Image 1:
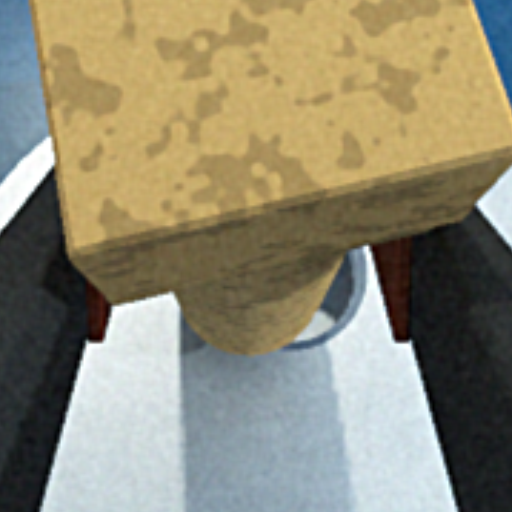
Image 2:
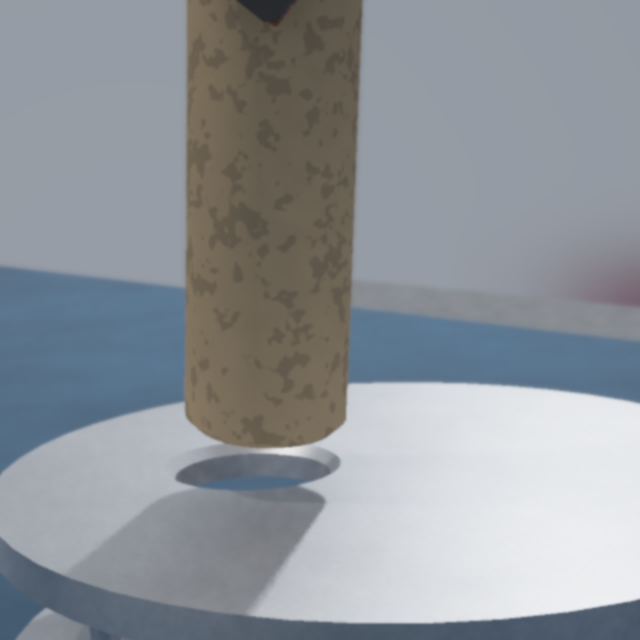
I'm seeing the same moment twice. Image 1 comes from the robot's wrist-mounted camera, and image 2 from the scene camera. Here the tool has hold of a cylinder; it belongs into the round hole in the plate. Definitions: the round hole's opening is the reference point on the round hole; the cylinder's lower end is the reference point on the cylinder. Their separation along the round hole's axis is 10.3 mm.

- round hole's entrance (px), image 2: x=251, y=464
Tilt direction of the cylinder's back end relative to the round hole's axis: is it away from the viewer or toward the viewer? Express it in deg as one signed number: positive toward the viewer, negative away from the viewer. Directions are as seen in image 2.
+6
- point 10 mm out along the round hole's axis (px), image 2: x=249, y=412
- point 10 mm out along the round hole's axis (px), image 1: x=294, y=253
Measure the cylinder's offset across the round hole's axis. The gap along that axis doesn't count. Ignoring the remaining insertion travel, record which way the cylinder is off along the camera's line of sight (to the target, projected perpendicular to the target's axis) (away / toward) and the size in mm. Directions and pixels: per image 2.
Toward, 10.0 mm
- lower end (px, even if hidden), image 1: x=248, y=277
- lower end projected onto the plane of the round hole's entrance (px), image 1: x=244, y=290
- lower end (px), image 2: x=265, y=423
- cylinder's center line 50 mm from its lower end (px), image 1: x=248, y=225
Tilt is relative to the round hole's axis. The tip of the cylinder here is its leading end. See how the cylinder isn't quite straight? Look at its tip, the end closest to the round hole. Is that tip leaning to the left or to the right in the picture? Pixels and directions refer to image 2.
Left
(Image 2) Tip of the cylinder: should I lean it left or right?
Right.
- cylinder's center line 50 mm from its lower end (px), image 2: x=271, y=147
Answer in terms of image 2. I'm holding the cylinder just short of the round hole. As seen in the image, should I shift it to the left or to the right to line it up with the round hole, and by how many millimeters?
To the left, 2.8 mm
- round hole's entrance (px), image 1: x=288, y=266
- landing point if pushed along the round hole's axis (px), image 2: x=267, y=478
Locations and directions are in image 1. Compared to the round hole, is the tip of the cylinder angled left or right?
Right.
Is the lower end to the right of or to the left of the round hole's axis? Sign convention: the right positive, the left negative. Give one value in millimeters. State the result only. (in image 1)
-9.1
